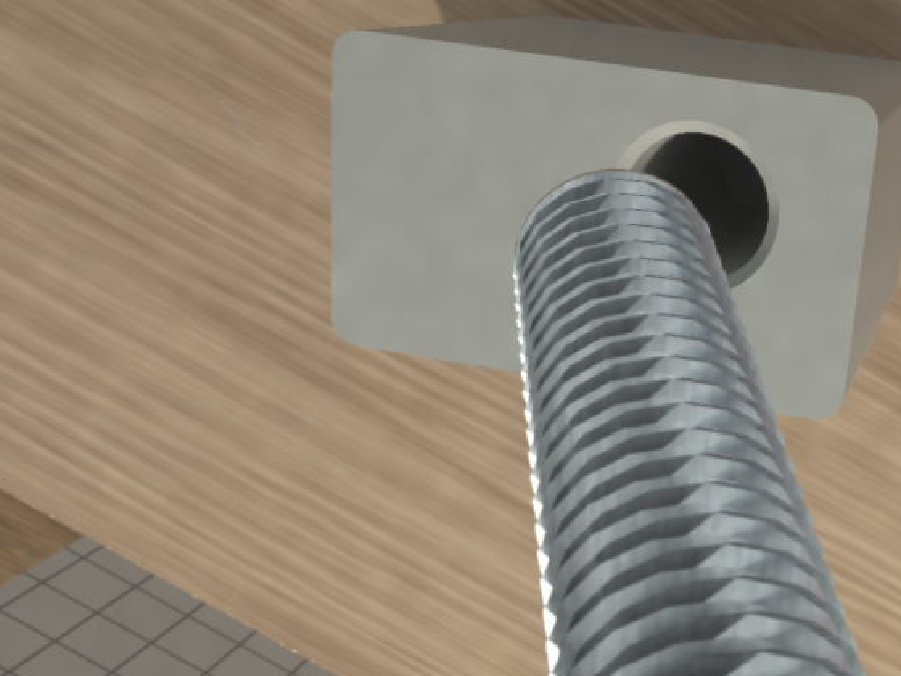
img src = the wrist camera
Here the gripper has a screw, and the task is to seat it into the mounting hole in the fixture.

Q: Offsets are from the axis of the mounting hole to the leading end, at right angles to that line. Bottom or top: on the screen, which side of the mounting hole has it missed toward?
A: top

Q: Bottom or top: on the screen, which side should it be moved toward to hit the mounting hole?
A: bottom

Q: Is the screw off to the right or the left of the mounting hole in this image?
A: The right

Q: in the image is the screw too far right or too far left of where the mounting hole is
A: too far right

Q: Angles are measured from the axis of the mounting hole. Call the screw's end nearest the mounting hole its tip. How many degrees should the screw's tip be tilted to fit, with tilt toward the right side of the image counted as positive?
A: 21°

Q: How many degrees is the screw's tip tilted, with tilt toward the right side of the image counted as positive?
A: -21°

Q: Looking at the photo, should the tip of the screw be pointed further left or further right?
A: It should be pointed further right.

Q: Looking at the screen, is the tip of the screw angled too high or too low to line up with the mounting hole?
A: Too high

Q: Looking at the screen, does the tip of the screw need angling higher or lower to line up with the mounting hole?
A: Lower

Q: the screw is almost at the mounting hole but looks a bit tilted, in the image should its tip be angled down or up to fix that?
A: its tip should be angled down.
